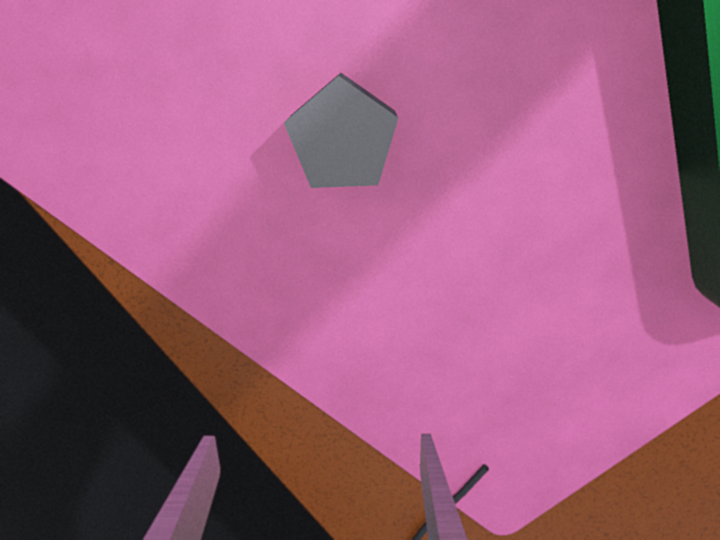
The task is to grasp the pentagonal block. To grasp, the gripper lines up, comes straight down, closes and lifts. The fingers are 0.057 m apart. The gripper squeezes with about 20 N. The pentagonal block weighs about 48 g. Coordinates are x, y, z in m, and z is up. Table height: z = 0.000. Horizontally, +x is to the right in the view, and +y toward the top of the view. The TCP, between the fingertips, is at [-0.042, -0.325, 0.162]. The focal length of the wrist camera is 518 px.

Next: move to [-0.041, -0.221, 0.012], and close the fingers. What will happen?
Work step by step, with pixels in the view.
Open fingertips: [277, 44] and [400, 42]
Their height above the table: 0.012 m
Way in: clear.
Between the pads: nothing. They close 0.006 m to the side of it.
Answer: The fingers miss it, and close on air.

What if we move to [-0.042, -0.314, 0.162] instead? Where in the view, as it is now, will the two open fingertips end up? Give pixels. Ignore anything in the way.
[212, 421] and [422, 418]

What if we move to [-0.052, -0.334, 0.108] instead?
[229, 368] and [378, 366]

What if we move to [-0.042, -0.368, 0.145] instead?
[243, 513] and [409, 511]

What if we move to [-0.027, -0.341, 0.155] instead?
[279, 475] and [466, 473]

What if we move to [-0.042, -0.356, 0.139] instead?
[244, 474] and [409, 472]

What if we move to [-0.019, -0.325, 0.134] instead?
[310, 392] and [483, 390]
